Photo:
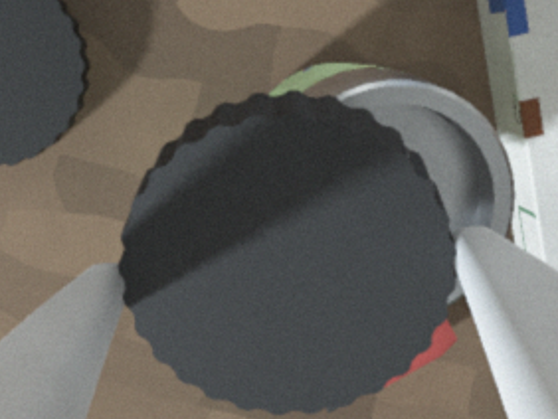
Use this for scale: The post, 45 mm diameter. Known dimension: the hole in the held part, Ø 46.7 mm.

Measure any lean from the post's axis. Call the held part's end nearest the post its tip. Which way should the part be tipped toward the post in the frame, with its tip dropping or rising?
dropping
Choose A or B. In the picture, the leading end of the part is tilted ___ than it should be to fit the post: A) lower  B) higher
B
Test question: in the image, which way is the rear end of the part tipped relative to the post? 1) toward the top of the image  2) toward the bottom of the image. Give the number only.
2
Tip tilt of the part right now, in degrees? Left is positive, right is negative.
-4°
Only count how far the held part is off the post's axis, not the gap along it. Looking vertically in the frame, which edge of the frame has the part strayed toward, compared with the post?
The bottom edge
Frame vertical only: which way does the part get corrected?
Toward the top
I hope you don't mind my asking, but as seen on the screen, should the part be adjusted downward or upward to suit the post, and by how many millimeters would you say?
Upward, 3.7 mm
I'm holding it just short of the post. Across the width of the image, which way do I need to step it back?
To the right.
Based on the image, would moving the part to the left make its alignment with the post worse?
Yes
